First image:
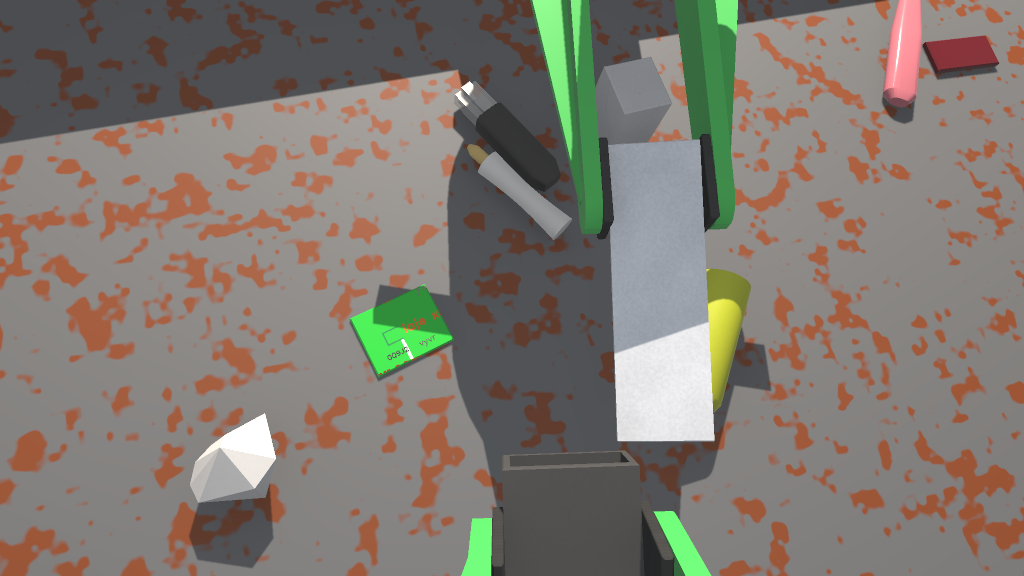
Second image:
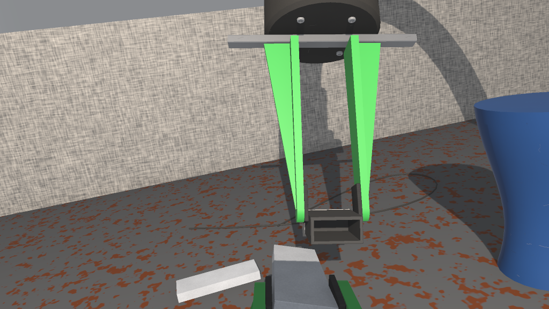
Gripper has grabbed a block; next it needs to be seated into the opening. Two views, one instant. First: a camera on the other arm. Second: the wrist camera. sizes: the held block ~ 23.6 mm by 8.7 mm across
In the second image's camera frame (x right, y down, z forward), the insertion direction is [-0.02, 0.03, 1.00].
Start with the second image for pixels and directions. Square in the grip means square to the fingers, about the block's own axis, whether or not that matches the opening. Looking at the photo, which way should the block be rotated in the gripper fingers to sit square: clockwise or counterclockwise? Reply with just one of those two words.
counterclockwise
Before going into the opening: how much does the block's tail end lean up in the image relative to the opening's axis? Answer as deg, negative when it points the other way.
-3
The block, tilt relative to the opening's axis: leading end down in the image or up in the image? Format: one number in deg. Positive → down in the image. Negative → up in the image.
-3
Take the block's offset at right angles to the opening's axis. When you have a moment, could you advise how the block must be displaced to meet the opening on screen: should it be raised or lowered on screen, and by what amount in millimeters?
Raised, 13.4 mm
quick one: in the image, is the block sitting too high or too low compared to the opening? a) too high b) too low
b
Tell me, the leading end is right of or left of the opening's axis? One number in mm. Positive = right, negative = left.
-25.8
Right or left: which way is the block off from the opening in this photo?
It's off to the left.
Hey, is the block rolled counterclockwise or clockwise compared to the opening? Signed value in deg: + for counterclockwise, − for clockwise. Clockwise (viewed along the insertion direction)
-8
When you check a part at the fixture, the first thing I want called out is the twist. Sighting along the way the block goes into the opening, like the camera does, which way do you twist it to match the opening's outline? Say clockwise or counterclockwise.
counterclockwise
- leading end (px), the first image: [664, 439]
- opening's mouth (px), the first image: [567, 458]
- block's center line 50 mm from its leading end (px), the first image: [656, 245]
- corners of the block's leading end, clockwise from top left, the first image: [616, 437], [708, 437], [714, 441], [617, 442]
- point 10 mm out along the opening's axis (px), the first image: [565, 416]
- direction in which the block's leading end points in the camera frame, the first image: [0.02, 1.00, -0.10]
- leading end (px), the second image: [293, 254]
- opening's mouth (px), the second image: [337, 230]
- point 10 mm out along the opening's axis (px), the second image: [340, 233]
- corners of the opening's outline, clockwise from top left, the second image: [313, 220], [359, 219], [360, 240], [314, 241]
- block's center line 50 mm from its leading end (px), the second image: [299, 287]
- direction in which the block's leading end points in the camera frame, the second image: [-0.01, -0.02, 1.00]
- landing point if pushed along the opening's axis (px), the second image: [293, 253]
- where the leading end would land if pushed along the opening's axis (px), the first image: [664, 444]
